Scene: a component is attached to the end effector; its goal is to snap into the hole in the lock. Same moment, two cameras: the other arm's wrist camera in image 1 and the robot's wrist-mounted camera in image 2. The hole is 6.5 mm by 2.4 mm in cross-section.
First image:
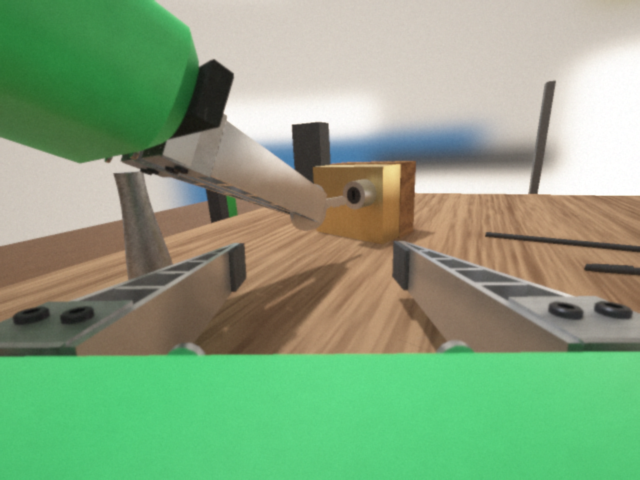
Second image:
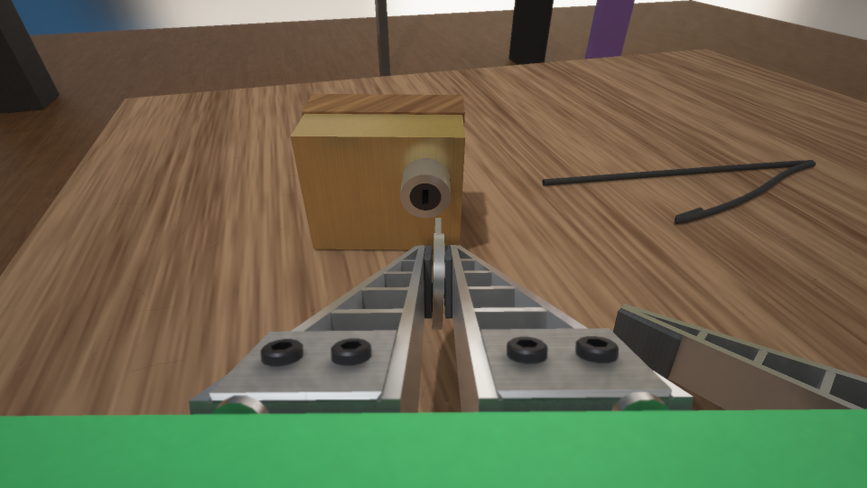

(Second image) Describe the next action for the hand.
Move the component 4.7 mm to the left and 0.9 mm nearer to the camera. Then push it straight in.
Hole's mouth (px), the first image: [353, 195]
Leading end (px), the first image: [345, 200]
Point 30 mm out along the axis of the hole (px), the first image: [324, 202]
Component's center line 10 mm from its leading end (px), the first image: [335, 202]
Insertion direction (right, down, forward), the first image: [0.70, -0.24, 0.67]
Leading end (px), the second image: [437, 220]
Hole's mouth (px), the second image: [425, 197]
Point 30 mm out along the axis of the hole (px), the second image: [423, 245]
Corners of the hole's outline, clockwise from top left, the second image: [422, 189], [428, 189], [428, 204], [422, 204]
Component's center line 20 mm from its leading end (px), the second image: [437, 254]
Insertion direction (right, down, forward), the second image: [0.00, -0.61, 0.79]
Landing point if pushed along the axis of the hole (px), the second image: [437, 199]
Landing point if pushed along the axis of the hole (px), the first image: [359, 197]
